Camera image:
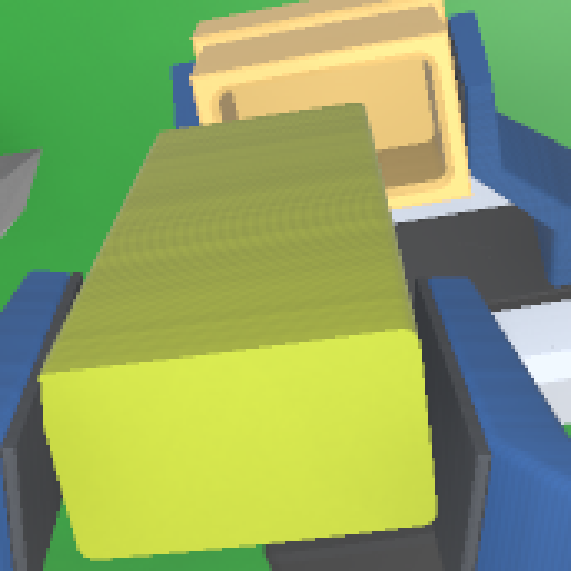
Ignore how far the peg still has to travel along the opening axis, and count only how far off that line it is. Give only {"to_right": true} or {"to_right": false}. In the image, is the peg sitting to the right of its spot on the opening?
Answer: {"to_right": false}
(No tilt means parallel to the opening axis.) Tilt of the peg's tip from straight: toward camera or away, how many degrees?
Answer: Away, 3°
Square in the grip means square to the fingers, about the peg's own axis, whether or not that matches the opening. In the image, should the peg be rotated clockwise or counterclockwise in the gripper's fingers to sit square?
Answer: clockwise
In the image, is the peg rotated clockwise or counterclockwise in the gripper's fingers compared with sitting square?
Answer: counterclockwise
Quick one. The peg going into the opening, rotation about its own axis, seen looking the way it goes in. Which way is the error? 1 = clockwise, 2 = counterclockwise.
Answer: 1
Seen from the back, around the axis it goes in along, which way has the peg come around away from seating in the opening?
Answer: Clockwise
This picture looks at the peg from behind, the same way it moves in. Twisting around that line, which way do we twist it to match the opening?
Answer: Counterclockwise.
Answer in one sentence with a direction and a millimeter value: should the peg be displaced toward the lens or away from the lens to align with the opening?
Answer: It should be displaced 4 mm toward the lens.
